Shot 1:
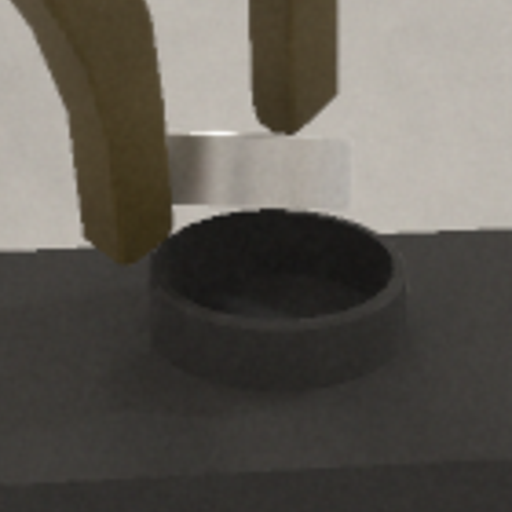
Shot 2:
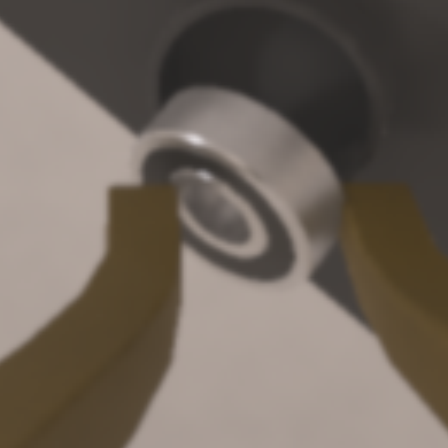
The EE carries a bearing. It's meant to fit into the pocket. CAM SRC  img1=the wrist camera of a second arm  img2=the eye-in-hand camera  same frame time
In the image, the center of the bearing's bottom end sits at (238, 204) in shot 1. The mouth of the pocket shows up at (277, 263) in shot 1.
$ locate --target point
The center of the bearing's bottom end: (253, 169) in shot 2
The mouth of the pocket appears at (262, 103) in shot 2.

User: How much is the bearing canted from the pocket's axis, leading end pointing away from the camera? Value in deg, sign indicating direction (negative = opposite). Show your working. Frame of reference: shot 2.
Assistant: Leading end at (253, 169)
10 mm back along its center line: (194, 242)
If it were straight, that would be at (225, 229)
The difference has a component of 31.4 px further from the camera
At about 8.49 px/mm, that's 31.4 / 8.49 = 3.7 mm
Its tail end leans asin(3.7 / 10) = 22° that way, so its leading end points nearer to the camera
So: -22

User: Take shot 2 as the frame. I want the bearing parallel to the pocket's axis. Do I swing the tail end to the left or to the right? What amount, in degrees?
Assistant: 12 deg right

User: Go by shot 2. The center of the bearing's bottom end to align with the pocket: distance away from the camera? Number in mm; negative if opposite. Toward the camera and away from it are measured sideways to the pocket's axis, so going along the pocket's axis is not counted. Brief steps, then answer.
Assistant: Shot 2: leading end at (253, 169), pocket at (262, 103)
Shot 1: leading end at (238, 204), pocket at (277, 263)
Let g be the gap along the axis, d the offset away from shot 2's camera, and s the offset to the right in shot 2
s ≈ 2.0 mm
In shot 2 it looks 5.9 mm out along the axis: 0.57 g + 0.82 d - 0.01 s = 5.9
In shot 1 it looks 5.3 mm out along the axis: 0.89 g + 0.42 d - 0.2 s = 5.3
Solving: g = 4.5 mm, d = 4.1 mm
So: -4.1
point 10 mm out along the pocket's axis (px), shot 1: (278, 162)
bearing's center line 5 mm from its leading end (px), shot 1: (240, 149)
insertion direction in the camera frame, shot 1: [0.01, 0.90, 0.44]
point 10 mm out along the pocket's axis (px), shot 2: (234, 160)
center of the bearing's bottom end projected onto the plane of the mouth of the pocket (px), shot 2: (265, 144)
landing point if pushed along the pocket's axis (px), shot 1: (238, 248)
